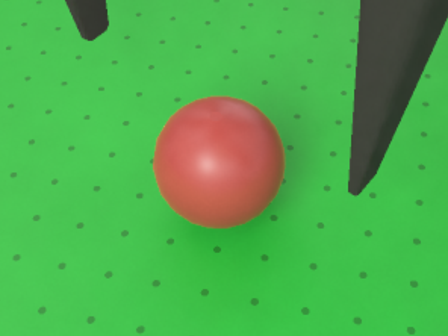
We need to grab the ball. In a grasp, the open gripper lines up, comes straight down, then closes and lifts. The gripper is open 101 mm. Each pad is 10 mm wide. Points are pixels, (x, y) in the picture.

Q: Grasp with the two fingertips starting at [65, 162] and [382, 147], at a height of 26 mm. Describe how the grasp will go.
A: It's held firmly, and lifts cleanly.
